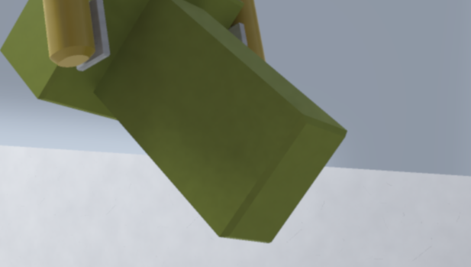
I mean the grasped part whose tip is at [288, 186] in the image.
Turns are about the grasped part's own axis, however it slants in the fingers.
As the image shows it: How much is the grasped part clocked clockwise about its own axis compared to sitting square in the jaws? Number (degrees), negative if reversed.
11.0

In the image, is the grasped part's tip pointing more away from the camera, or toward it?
Toward
